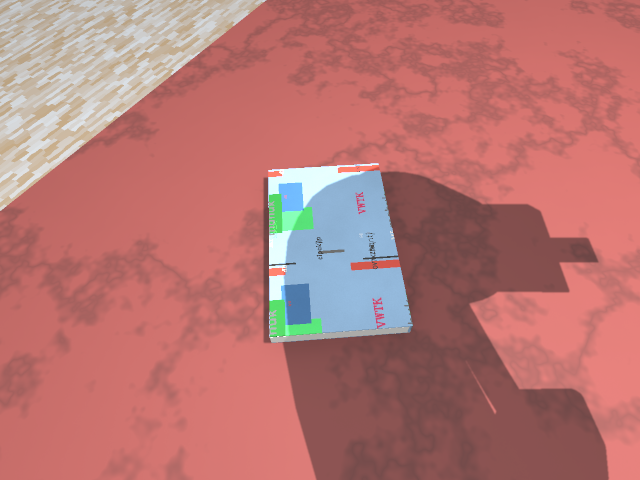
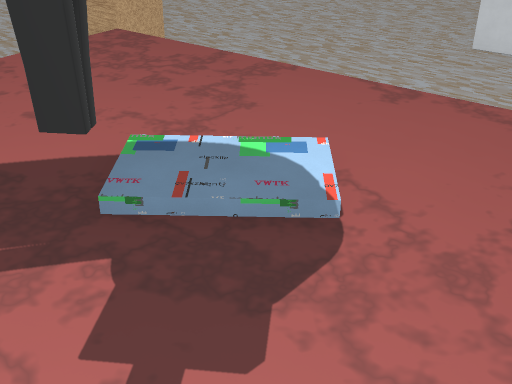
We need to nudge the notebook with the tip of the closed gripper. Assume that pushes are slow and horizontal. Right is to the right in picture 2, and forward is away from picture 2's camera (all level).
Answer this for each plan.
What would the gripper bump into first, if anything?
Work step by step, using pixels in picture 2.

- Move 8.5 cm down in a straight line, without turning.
Path of the gripper's tip: (68, 127) to (99, 324)
Height above the table: 10.2 cm to 1.7 cm
Nothing is in the way.
Answer: Nothing
